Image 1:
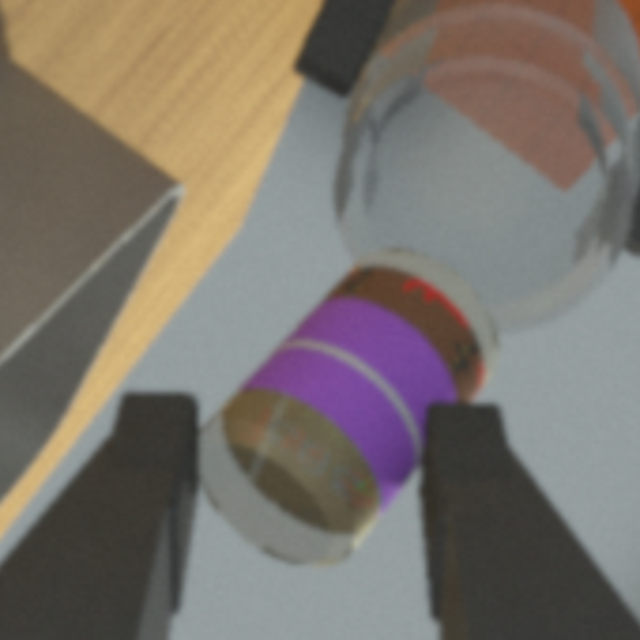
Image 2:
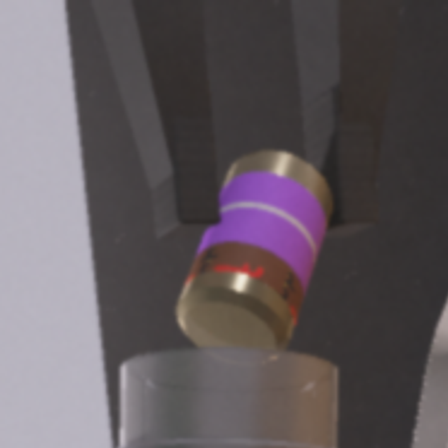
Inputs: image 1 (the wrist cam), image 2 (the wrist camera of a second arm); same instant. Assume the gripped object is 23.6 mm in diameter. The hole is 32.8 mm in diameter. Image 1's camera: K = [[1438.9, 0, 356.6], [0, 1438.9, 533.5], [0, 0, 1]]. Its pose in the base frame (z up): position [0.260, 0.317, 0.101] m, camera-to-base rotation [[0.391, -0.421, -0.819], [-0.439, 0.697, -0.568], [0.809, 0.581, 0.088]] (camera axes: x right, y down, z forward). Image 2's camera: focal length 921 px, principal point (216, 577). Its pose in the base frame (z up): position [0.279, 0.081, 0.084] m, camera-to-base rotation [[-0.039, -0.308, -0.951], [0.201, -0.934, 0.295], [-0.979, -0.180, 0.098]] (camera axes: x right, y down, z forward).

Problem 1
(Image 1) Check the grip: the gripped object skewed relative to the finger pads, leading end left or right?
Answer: Right
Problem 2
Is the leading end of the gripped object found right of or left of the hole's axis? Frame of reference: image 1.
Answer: Left
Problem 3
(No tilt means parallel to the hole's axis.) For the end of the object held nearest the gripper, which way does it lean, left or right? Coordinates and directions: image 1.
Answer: left
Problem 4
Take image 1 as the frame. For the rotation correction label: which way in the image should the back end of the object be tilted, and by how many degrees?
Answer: Right, 21°
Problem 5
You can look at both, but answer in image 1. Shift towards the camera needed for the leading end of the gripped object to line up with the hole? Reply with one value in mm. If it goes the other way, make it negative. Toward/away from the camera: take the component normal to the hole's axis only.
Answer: 12.3
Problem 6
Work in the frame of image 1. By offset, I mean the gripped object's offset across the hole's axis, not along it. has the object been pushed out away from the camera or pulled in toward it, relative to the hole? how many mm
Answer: pushed out away from the camera, 12.3 mm
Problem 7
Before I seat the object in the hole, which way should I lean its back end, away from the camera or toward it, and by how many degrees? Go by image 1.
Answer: Toward the camera, by 17 degrees.
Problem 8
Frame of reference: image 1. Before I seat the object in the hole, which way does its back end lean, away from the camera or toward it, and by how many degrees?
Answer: Away from the camera, by 17 degrees.
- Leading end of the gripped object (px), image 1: (429, 314)
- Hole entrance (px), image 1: (480, 204)
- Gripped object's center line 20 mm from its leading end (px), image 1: (350, 405)
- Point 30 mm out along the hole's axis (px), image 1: (458, 312)
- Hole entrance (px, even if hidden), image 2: (229, 371)
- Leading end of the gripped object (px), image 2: (229, 334)
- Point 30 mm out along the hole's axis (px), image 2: (233, 211)
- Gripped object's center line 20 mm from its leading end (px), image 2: (256, 258)
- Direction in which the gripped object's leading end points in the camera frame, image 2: [-0.29, 0.89, -0.34]
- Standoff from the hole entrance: 10.1 mm
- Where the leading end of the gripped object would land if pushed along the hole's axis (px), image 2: (228, 384)
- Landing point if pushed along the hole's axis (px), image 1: (437, 279)
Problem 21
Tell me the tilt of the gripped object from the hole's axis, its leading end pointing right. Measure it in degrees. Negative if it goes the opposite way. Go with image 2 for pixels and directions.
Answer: -16
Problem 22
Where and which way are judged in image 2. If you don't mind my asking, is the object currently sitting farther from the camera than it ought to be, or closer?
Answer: farther
